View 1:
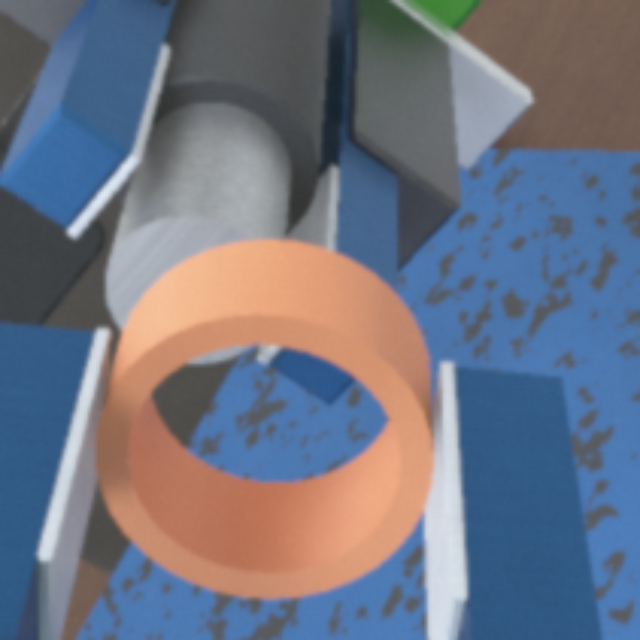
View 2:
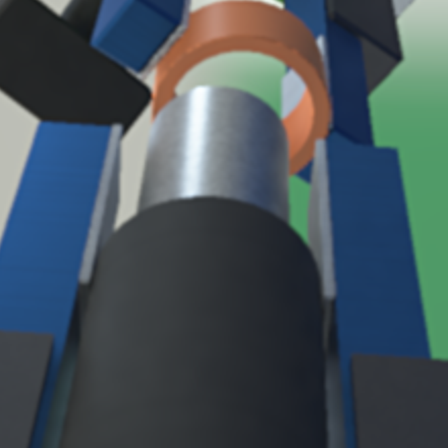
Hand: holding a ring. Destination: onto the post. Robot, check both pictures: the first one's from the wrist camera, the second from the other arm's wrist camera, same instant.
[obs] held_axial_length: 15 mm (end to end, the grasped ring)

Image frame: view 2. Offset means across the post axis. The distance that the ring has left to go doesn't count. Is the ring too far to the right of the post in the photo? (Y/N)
Y
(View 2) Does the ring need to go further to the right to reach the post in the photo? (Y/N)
N
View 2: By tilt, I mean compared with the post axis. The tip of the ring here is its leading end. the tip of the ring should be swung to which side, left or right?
left
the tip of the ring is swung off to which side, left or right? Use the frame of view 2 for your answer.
right
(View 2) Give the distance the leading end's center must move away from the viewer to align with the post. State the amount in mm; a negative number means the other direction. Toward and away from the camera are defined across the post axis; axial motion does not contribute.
-14.4
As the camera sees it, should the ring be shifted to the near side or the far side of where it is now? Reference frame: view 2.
the near side
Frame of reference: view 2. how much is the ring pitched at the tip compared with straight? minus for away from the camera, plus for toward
+2°
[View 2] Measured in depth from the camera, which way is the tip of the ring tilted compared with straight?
Toward the camera
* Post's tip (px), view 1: (191, 291)
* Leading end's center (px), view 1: (273, 378)
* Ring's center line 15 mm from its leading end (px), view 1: (264, 461)
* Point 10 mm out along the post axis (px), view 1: (183, 336)
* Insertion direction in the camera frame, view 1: [0.03, -0.49, 0.87]
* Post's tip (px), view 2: (218, 146)
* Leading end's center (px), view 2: (241, 115)
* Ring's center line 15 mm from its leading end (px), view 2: (240, 75)
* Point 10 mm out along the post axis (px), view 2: (221, 110)
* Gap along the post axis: 31.2 mm
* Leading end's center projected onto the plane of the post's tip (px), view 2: (235, 224)
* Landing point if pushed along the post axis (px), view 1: (288, 227)
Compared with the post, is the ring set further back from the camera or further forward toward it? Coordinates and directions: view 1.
Further forward
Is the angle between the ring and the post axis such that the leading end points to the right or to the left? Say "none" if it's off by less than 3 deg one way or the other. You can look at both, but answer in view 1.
none
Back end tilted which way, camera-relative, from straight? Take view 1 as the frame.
Toward the camera.
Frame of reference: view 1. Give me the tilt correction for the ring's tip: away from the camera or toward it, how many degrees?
Toward the camera, 3°
